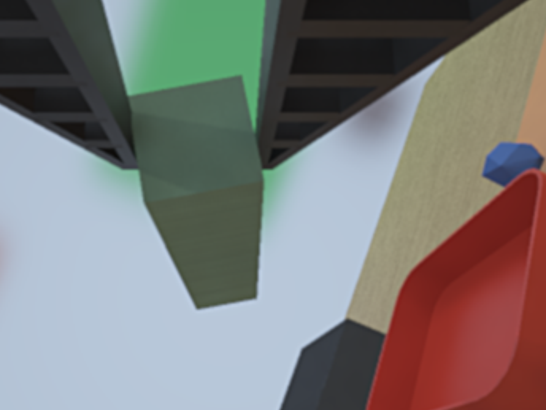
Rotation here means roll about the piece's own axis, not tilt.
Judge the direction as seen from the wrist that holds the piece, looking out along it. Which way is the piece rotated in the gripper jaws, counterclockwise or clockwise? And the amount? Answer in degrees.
counterclockwise, 10°

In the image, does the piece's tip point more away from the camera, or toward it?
away
